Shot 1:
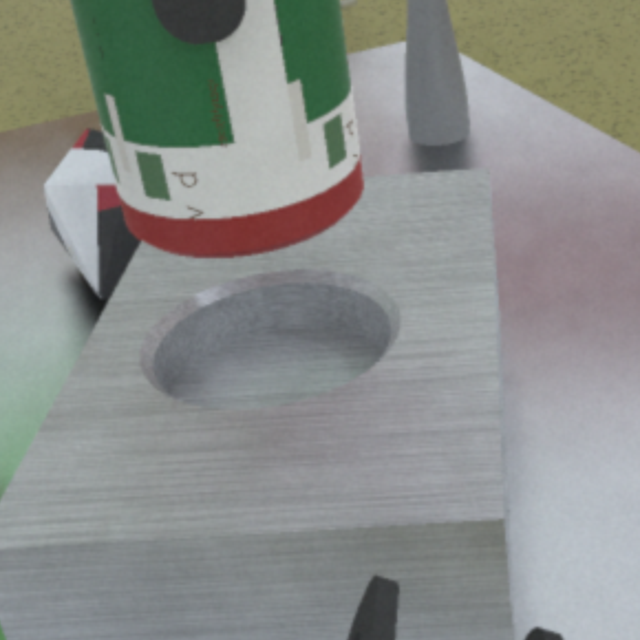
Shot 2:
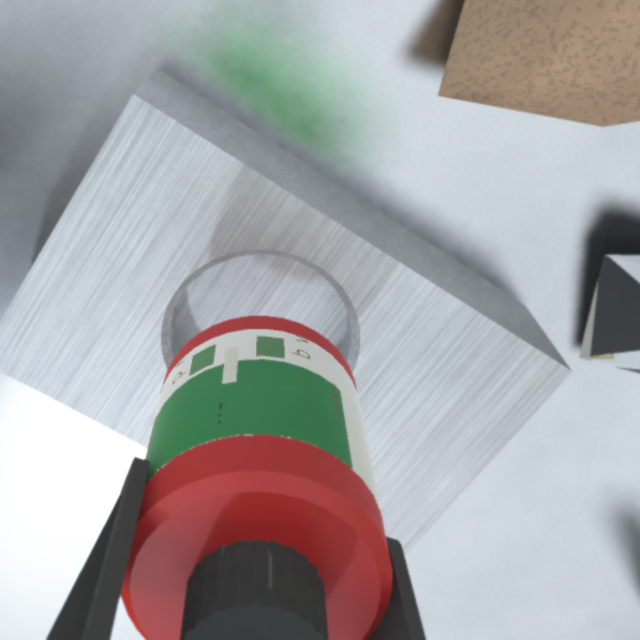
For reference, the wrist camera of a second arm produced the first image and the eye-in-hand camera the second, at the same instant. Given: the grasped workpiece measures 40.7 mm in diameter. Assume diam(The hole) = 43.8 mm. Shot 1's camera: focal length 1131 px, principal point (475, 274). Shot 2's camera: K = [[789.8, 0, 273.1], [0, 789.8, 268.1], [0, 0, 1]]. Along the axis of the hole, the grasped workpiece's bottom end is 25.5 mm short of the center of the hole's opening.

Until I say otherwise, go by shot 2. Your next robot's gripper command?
It's lined up and straight, so push it straight in.
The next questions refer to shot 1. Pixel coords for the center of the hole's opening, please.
(271, 332)
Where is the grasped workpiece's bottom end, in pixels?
(248, 208)
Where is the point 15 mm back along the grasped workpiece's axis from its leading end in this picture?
(232, 126)
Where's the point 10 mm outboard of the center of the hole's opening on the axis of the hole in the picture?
(262, 285)
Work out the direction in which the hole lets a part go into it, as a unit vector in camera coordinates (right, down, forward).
[0.07, 0.87, 0.49]
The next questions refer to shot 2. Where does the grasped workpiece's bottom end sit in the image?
(259, 399)
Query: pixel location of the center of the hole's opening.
(260, 342)
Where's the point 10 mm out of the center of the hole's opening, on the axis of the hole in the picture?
(260, 363)
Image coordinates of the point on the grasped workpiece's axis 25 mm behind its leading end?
(258, 472)
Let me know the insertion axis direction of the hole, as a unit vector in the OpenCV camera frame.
[-0.01, -0.38, 0.93]
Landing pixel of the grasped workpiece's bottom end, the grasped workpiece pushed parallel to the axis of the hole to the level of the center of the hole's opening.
(260, 342)
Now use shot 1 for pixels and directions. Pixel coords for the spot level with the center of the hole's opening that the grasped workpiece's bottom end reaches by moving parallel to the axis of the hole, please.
(271, 332)
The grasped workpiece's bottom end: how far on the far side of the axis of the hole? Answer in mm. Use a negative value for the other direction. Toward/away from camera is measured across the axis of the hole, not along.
0
